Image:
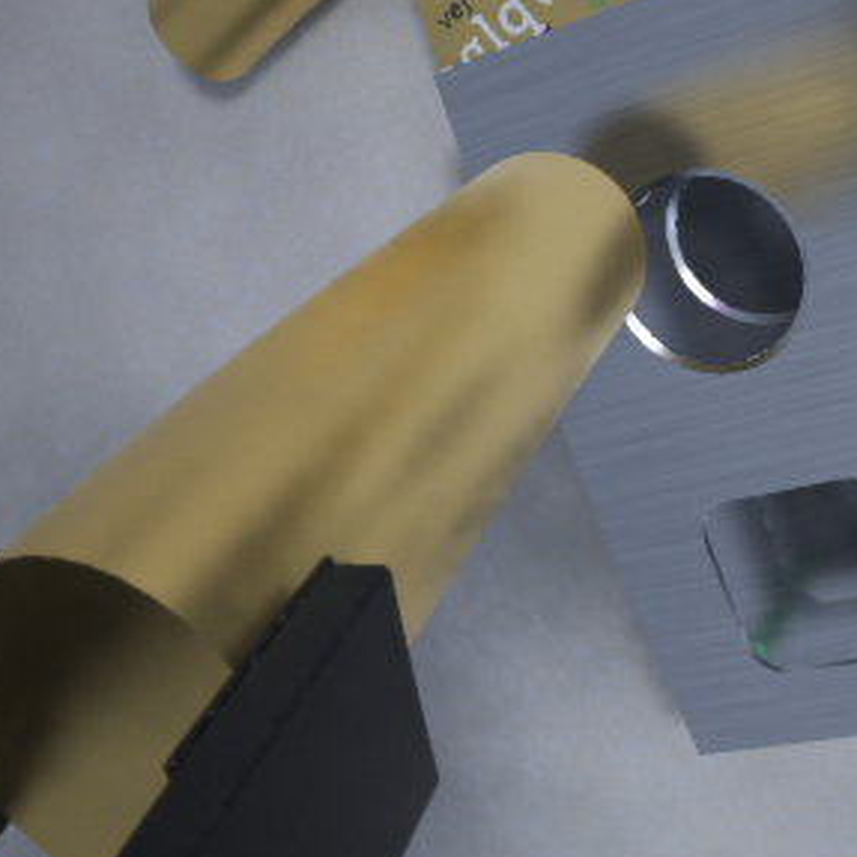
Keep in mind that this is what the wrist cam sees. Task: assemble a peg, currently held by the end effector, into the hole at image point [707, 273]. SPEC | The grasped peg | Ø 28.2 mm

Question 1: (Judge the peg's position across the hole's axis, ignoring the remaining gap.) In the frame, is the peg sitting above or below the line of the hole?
Above
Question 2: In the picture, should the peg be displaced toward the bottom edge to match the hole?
Yes
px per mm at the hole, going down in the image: 6.7
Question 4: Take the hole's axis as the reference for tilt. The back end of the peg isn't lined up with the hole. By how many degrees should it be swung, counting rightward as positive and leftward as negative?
-10.0°
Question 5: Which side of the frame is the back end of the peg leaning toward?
Right
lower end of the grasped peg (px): (546, 253)
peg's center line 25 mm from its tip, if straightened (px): (455, 311)
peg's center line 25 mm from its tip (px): (488, 312)
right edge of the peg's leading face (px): (646, 250)
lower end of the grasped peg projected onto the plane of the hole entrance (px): (597, 221)
